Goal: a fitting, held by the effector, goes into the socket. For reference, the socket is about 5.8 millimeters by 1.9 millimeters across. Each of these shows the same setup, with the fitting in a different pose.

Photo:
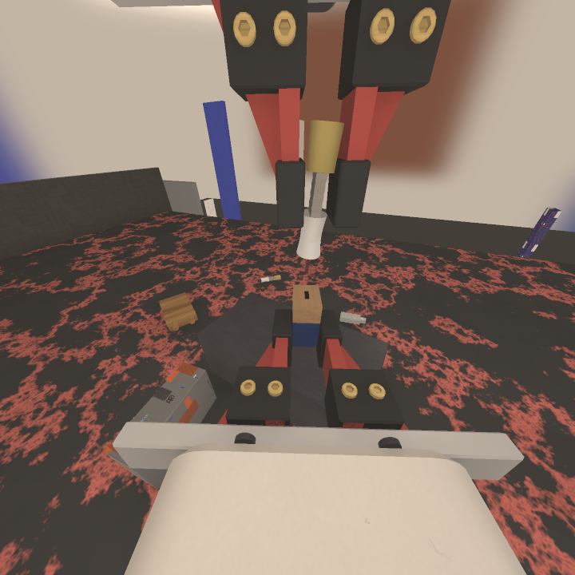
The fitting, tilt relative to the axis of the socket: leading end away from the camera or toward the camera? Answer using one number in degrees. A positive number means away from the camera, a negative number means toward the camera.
1

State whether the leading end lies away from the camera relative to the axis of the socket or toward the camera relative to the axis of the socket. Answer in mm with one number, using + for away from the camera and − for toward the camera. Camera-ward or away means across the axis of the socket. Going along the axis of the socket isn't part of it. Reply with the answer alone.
1.3

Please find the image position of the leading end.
[305, 270]

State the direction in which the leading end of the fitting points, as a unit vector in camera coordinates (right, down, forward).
[-0.07, 0.82, 0.57]

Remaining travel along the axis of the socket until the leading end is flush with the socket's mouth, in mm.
11.0 mm

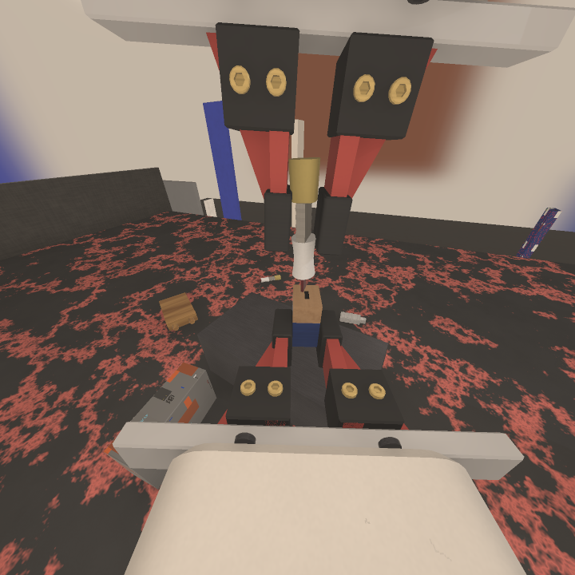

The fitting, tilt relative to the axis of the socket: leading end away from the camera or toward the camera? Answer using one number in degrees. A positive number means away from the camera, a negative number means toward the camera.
0

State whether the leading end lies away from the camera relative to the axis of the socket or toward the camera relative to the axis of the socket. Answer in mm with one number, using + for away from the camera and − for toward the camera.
0.8

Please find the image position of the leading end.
[303, 288]

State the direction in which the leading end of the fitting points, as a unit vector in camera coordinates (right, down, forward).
[0.04, 0.83, 0.56]

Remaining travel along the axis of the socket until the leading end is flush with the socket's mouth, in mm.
2.5 mm

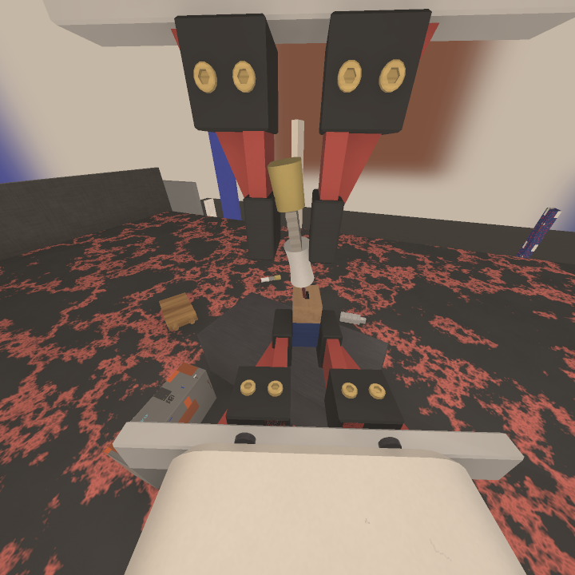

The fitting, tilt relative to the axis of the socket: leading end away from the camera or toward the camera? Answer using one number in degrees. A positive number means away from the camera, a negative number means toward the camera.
7

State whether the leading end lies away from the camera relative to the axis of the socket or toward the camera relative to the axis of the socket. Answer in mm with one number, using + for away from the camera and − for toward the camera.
-3.4

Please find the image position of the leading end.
[304, 293]

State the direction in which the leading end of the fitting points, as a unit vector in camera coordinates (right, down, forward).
[0.17, 0.75, 0.64]

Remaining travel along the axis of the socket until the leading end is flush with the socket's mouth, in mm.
3.1 mm

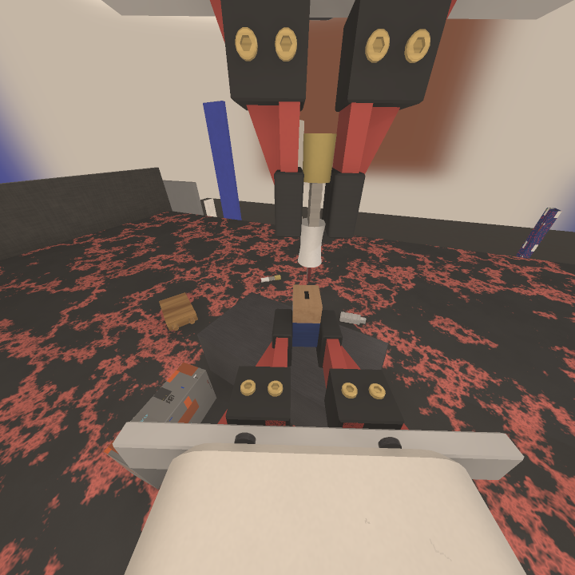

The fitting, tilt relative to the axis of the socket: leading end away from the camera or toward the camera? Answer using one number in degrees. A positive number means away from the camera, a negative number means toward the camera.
0

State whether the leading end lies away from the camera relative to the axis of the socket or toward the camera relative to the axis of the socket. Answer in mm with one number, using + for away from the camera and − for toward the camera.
0.0

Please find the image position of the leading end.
[308, 278]

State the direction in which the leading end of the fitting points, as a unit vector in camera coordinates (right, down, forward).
[-0.01, 0.83, 0.56]

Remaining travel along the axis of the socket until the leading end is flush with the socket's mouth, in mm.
8.3 mm

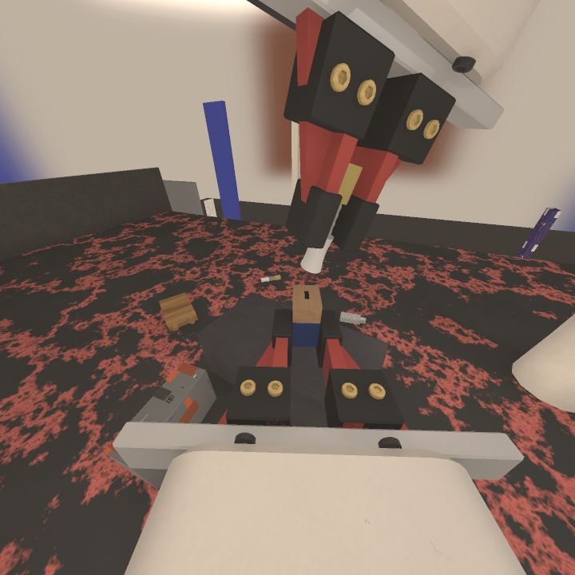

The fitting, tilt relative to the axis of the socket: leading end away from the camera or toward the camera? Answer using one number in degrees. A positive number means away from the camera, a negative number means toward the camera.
-3

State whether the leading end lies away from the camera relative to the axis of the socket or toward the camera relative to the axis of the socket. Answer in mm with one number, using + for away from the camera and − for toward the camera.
6.2

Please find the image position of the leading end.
[305, 282]

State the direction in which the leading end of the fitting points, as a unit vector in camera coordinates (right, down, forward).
[-0.26, 0.81, 0.53]

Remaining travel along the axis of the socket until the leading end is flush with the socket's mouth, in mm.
2.5 mm

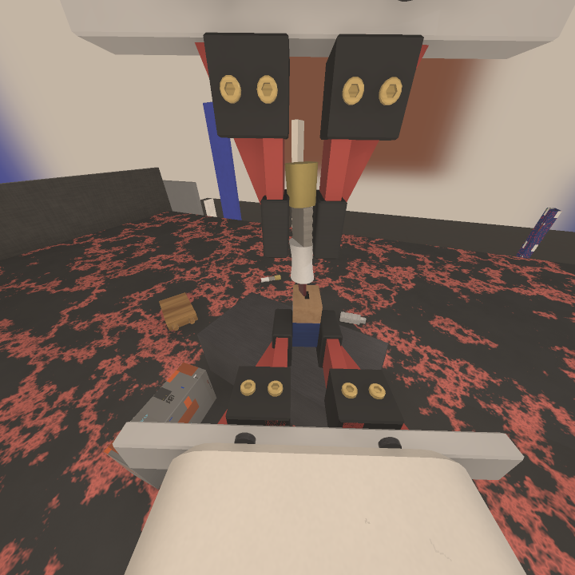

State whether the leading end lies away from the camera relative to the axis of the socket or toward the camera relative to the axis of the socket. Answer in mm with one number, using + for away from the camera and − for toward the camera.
-0.8

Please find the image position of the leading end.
[302, 292]

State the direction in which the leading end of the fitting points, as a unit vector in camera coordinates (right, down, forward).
[0.05, 0.83, 0.56]

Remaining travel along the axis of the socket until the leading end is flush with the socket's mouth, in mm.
1.5 mm

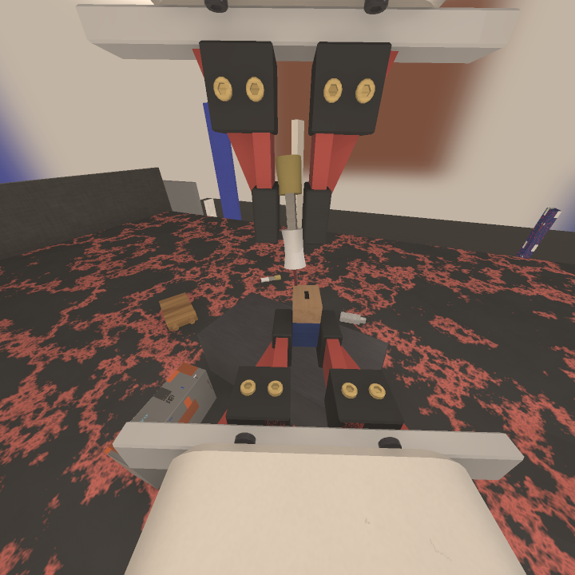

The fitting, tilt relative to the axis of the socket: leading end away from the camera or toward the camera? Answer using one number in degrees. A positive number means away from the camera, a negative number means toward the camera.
-15

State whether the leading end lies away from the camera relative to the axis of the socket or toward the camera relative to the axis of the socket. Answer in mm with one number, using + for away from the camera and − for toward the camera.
2.4

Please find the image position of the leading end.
[296, 284]

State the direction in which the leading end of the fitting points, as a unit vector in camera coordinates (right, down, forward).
[0.07, 0.94, 0.32]

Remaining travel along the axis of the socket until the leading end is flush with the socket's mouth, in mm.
3.6 mm

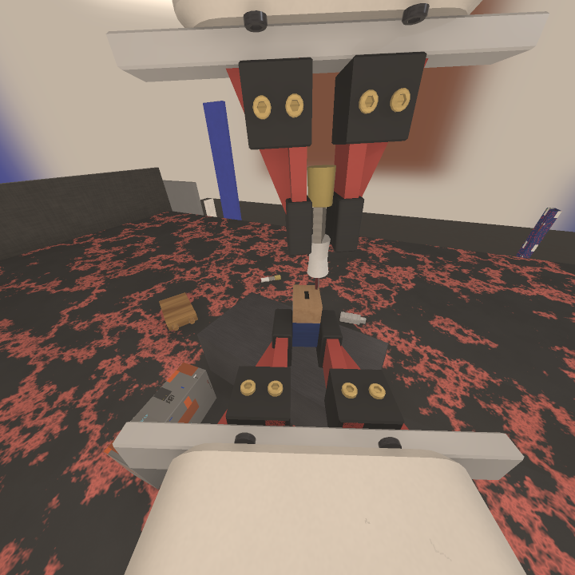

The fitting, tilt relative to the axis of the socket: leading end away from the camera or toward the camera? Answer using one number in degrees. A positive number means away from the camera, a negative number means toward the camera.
1

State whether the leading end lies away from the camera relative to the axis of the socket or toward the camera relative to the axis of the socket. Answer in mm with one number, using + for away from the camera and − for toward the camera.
6.9

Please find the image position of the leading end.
[317, 286]

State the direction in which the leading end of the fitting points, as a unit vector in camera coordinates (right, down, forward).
[0.05, 0.83, 0.56]

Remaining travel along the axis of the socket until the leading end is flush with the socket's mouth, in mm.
0.2 mm
